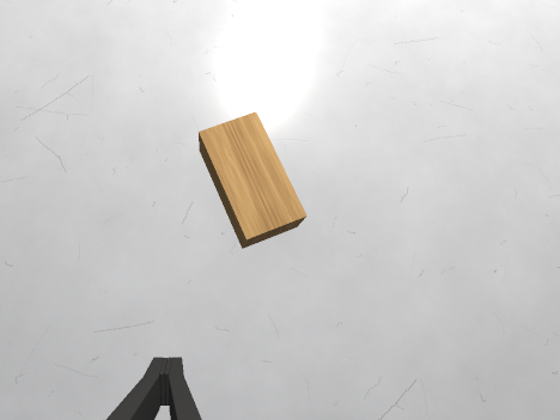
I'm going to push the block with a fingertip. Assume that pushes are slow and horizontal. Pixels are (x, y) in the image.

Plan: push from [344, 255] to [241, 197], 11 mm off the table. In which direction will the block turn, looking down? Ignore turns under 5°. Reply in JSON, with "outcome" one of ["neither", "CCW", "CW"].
{"outcome": "CW"}
